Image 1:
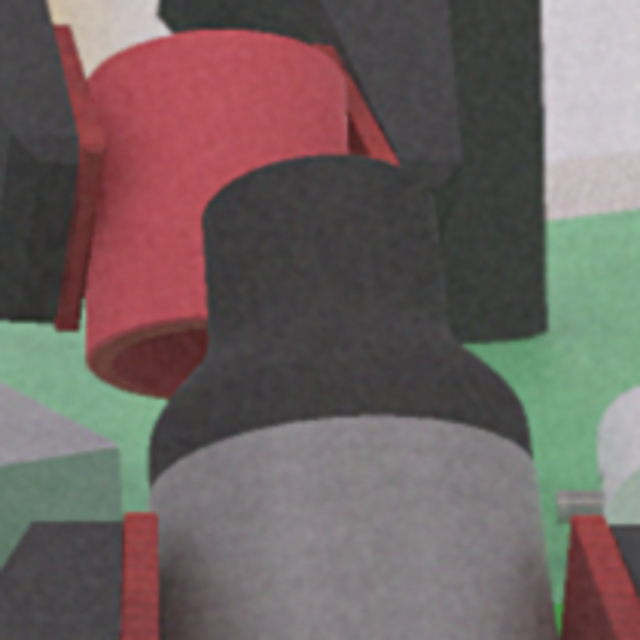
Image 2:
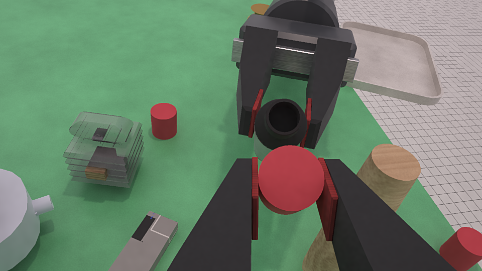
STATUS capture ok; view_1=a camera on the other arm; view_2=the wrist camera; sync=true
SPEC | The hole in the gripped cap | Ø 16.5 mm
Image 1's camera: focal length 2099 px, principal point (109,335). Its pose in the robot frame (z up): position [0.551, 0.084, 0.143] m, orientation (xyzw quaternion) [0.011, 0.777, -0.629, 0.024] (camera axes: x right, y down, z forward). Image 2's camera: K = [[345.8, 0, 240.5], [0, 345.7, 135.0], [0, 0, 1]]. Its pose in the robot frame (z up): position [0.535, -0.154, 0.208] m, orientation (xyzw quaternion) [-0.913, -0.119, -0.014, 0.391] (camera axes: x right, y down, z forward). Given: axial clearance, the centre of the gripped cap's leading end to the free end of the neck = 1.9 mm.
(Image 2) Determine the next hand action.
Swing the gripped cap's rear end 7 degrees down in the image, pivoting on its leading end. Move the gripped cap 27 mm up in the image. Then slide it straight on.
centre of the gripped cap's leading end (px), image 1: (221,363)
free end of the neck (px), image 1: (317,211)
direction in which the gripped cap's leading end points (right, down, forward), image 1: [0.01, 0.94, -0.33]
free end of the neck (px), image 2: (284,116)
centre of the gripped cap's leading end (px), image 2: (284,186)
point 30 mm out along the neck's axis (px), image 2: (293,96)
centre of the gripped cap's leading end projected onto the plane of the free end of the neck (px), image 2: (284,186)
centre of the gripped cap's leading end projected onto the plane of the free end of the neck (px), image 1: (222,387)
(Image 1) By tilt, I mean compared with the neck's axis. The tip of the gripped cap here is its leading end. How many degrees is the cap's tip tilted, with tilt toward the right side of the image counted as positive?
-2°
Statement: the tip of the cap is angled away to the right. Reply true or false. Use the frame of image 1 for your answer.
false
